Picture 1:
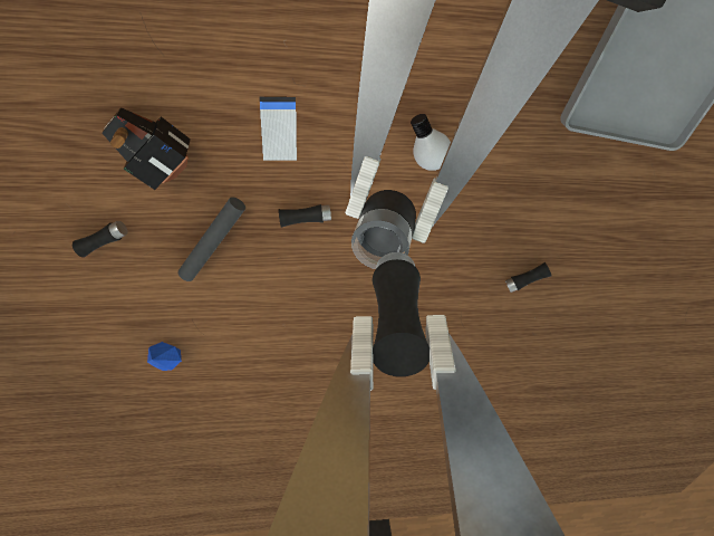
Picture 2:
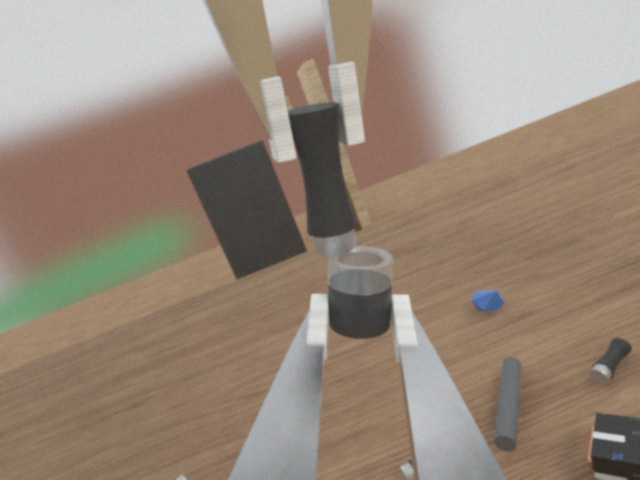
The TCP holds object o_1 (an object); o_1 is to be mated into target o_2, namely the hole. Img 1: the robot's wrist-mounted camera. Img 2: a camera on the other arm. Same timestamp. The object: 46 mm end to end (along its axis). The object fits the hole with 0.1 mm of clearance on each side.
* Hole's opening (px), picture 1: [379, 246]
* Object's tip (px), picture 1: [395, 268]
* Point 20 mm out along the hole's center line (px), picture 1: [369, 279]
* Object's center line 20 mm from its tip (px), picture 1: [397, 301]
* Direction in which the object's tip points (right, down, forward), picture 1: [0.03, -0.54, 0.84]
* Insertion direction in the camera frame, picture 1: [0.20, -0.57, 0.80]
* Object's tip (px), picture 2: [335, 247]
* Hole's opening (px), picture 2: [360, 257]
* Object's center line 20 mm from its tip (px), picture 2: [325, 190]
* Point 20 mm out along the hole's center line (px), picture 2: [361, 196]
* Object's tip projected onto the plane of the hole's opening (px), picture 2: [335, 250]
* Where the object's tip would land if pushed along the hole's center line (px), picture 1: [396, 266]
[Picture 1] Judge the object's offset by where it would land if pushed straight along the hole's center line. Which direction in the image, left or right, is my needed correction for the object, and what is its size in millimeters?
Left, 7 mm
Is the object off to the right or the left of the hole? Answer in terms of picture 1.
It's off to the right.
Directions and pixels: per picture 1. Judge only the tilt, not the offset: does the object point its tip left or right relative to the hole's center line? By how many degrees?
9.1° left
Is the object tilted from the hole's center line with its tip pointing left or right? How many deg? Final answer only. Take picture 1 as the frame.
9.1° left
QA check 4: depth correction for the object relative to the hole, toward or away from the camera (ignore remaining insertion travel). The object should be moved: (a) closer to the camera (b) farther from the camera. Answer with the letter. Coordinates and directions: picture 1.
a
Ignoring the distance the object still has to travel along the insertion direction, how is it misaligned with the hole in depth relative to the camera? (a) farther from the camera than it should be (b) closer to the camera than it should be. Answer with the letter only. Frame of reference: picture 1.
a
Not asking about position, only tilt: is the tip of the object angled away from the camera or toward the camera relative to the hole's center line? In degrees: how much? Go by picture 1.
4.4° away
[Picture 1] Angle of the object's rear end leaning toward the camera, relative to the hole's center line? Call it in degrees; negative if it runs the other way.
4.4
